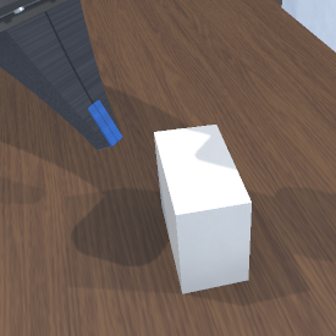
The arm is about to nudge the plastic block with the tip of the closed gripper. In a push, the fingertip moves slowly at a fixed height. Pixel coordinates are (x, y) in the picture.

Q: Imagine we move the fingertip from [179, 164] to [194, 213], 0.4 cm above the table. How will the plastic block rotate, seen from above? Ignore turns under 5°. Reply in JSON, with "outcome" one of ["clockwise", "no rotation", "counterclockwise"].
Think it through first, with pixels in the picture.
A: In the picture, it goes mostly down.
The center of mass is at [200, 204]. Projected to the push's height, it's at [201, 235].
The push's line passes through the center of mass.
Pushing down, through the center of mass, slides it with almost no turn.
Answer: {"outcome": "no rotation"}
